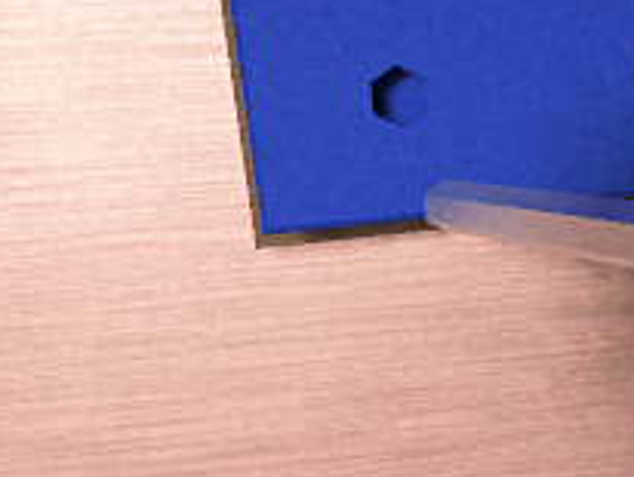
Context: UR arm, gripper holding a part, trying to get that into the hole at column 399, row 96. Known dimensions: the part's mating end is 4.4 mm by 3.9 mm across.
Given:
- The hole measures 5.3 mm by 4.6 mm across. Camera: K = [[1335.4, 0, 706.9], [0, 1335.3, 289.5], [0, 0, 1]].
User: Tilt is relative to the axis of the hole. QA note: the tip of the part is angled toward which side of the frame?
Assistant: Left
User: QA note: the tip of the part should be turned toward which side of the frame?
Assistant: Right
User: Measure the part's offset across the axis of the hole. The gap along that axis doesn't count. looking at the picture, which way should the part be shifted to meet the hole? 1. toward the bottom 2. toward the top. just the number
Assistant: 2
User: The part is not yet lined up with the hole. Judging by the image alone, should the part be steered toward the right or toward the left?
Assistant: Toward the left
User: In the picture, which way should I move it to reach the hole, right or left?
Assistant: left
